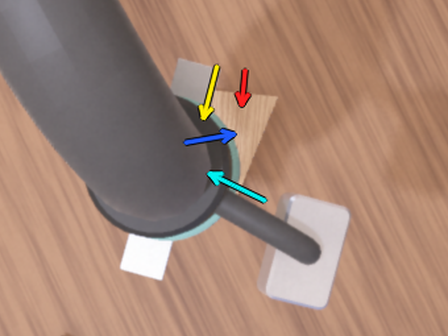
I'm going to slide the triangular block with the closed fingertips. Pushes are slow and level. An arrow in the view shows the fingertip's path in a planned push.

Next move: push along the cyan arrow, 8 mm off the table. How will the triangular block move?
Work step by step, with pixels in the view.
The push goes from (264, 200) to (210, 173).
In the view, it goes mostly left.
The center of mass is at (238, 133).
The push's line passes below the center of mass.
Pushing left, below the center of mass, turns it clockwise.
Answer: It slides, and turns clockwise by about 30° (seen from above).
